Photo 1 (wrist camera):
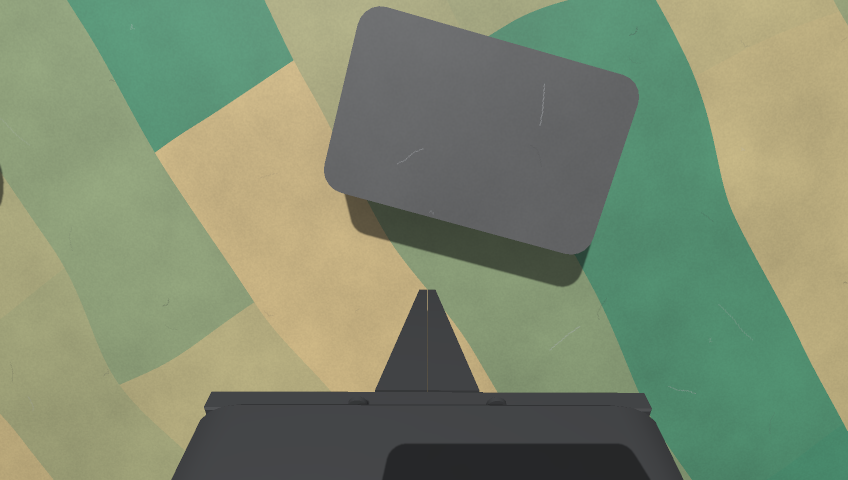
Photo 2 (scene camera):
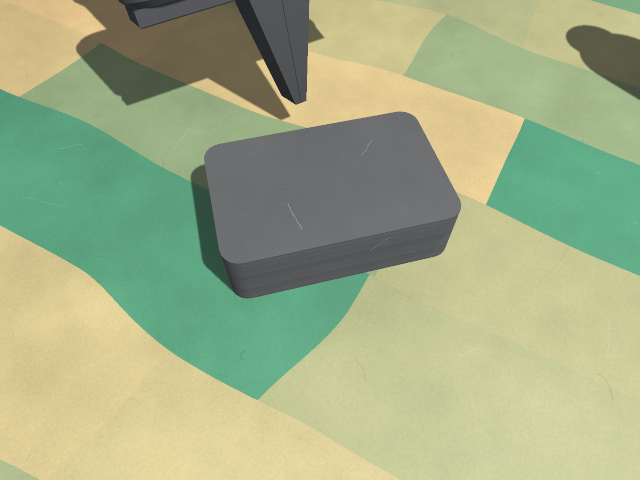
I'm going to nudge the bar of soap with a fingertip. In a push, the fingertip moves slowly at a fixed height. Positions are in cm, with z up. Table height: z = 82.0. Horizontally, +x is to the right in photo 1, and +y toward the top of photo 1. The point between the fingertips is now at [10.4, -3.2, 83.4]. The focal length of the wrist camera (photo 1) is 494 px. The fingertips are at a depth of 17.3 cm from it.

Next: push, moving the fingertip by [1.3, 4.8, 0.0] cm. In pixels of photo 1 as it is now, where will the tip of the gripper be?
[466, 169]

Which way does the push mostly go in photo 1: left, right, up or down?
up

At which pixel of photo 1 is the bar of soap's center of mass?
[475, 136]

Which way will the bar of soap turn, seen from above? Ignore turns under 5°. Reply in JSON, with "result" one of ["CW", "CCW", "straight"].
{"result": "straight"}
